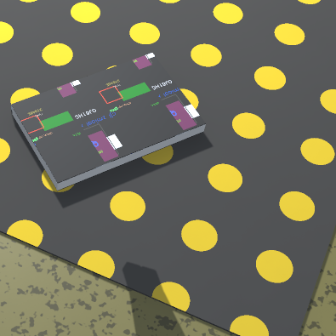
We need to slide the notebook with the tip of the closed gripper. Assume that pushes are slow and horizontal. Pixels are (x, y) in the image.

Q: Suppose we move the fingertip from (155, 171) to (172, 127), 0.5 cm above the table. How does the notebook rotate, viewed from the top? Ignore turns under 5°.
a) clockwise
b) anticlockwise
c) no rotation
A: b
